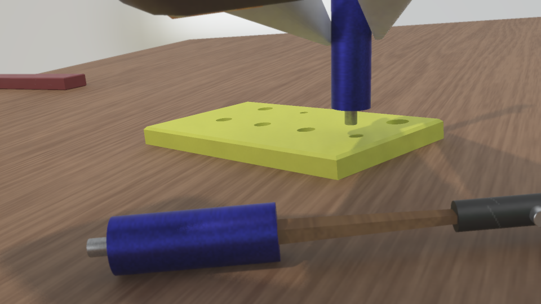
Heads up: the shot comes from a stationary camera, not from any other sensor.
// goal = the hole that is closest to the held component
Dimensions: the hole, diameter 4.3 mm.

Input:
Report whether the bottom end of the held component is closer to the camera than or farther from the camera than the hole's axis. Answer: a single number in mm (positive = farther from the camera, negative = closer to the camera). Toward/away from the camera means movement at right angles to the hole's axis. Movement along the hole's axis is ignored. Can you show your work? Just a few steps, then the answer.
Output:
Tip at (350, 124), hole at (356, 135)
Gap along the axis ≈ 3.8 mm
Pushed straight in, it lands at (351, 136)
Its miss has a component of 0.2 px closer to the camera
Scale that way ≈ 0.76 px/mm
Offset = 0.2 / 0.76 = 0.3 mm
So: -0.3
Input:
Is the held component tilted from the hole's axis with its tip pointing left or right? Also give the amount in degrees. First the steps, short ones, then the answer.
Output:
Tip at (350, 124)
30 mm back along its center line: (351, 21)
If it were straight, that would be at (344, 22)
The difference has a component of 7.3 px right
At about 3.51 px/mm, that's 7.3 / 3.51 = 2.1 mm
Its top leans asin(2.1 / 30) = 4° that way, so its tip points left
So: Left, 4°
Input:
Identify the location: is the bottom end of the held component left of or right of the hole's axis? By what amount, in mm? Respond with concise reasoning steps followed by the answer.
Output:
Tip at (350, 124), hole at (356, 135)
Gap along the axis ≈ 3.8 mm
Pushed straight in, it lands at (351, 136)
Its miss has a component of 4.5 px left
Scale that way ≈ 3.37 px/mm
Offset = 4.5 / 3.37 = 1.3 mm
So: Left, 1.3 mm
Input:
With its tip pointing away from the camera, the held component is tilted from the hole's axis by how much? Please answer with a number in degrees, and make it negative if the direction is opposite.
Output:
0
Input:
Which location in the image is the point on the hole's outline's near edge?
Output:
(356, 137)
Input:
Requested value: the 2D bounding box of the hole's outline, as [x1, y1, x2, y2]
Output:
[349, 134, 363, 137]
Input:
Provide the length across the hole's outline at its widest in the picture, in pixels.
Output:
14 px
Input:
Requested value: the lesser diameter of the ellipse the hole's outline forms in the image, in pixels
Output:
3 px
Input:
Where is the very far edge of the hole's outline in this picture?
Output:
(356, 134)
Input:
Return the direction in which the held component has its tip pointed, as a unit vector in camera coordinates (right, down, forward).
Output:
[0.02, 0.97, 0.25]
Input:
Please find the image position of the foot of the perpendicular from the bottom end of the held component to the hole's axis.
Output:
(355, 123)
